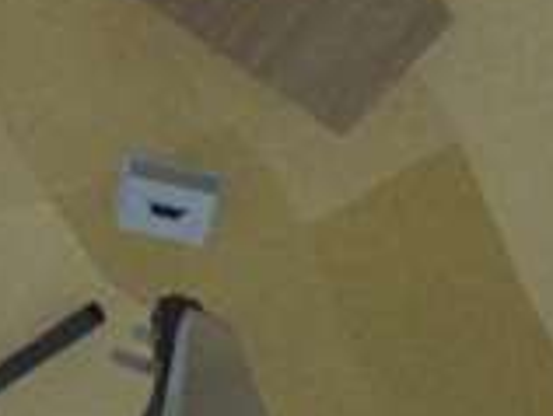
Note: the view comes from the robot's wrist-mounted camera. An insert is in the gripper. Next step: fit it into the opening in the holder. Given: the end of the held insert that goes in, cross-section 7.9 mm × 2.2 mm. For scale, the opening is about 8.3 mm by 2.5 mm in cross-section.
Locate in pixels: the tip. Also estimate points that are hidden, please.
[183, 298]
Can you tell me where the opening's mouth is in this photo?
[166, 211]
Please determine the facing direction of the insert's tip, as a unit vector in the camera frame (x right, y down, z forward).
[0.00, -0.36, 0.93]
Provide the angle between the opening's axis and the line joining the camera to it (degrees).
30
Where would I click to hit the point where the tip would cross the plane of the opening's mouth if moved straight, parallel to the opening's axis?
[186, 224]
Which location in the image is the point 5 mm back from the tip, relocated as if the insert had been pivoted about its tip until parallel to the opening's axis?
[183, 314]
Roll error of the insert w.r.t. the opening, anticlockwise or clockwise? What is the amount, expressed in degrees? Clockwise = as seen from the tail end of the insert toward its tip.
7° clockwise
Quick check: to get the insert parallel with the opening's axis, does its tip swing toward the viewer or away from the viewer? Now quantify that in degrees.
Can't tell exactly from this view: probably between 14° toward and 22° away. I'd look again from closer, or from another side.
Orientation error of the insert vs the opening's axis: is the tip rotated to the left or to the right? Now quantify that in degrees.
Can't tell exactly from this view: probably between 17° left and 16° right. I'd look again from closer, or from another side.
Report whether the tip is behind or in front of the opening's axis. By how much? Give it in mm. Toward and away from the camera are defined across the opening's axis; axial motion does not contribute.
3 mm behind
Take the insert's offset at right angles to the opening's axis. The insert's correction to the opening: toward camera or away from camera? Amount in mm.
Toward camera, 3 mm.
